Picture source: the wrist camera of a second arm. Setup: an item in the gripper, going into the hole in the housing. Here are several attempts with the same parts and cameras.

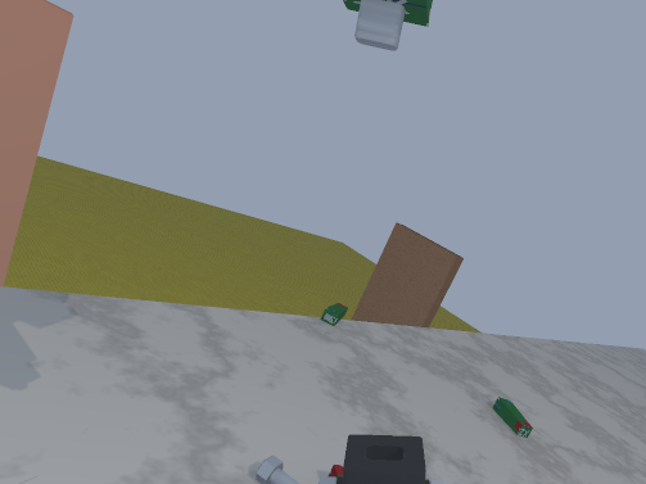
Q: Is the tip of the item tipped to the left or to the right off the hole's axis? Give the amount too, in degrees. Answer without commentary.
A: Left, 10°
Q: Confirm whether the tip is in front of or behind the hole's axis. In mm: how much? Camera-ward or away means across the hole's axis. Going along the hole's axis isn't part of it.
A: Behind, 1.4 mm
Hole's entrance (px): [384, 452]
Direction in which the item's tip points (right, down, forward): [-0.22, 0.94, 0.27]

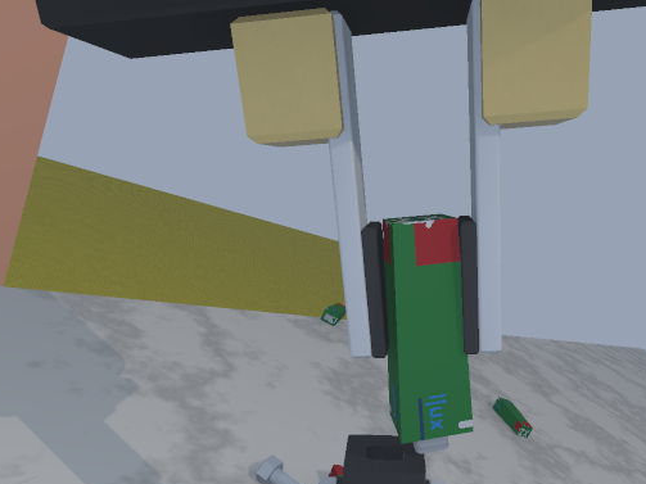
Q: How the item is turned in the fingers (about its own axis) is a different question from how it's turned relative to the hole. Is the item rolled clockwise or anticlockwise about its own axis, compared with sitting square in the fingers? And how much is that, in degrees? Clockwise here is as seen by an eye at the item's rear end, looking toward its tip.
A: Anticlockwise, 15°
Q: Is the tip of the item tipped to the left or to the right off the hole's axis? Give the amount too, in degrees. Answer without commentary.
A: Right, 6°
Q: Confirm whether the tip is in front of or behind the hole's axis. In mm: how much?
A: Behind, 1.0 mm
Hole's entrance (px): [384, 452]
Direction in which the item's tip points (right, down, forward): [0.07, 0.96, 0.28]

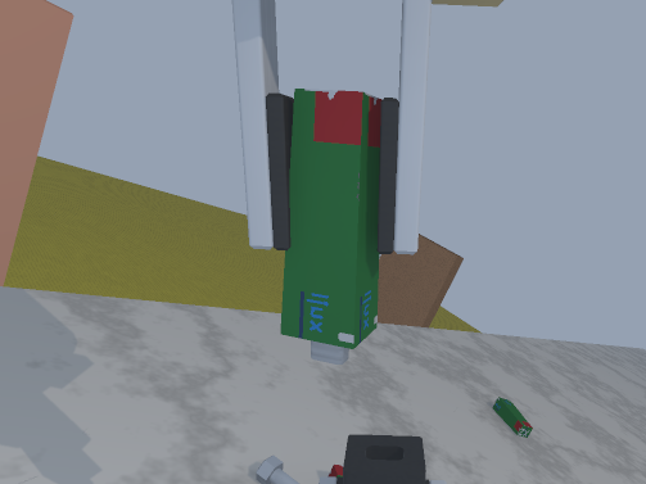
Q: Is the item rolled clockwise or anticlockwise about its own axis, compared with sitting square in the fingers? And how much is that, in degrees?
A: Clockwise, 18°
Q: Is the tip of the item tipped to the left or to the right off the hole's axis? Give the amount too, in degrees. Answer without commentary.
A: Left, 2°
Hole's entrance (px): [384, 452]
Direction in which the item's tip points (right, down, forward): [-0.08, 0.95, 0.31]
